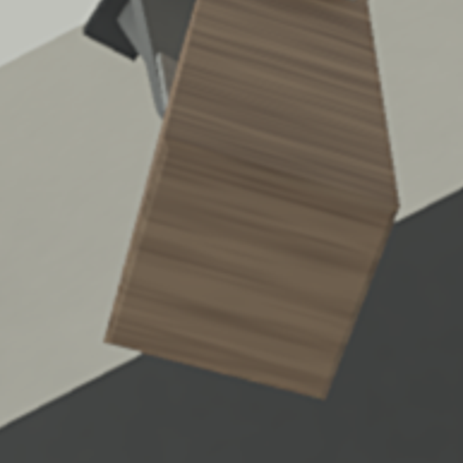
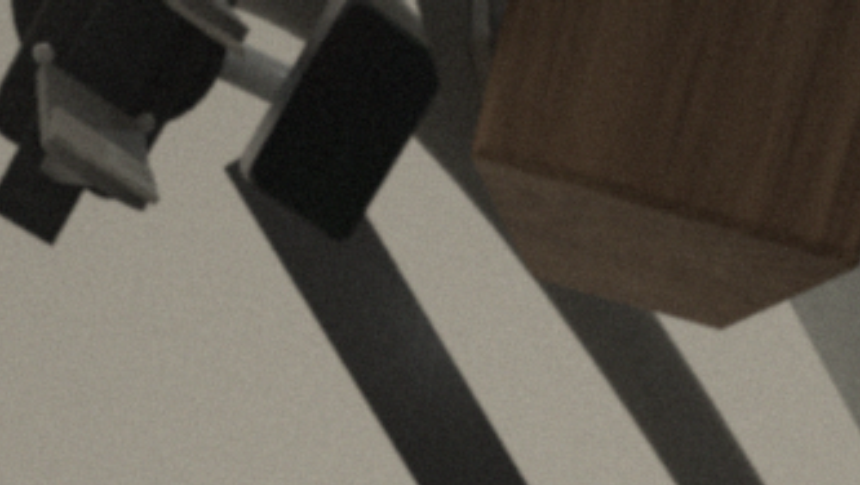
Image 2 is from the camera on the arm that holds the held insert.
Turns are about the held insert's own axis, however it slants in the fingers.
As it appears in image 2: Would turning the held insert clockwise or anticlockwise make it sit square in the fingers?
anticlockwise
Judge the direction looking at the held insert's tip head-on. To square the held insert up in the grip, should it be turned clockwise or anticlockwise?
clockwise
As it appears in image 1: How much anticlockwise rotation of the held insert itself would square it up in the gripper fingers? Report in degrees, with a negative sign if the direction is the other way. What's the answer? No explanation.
-16
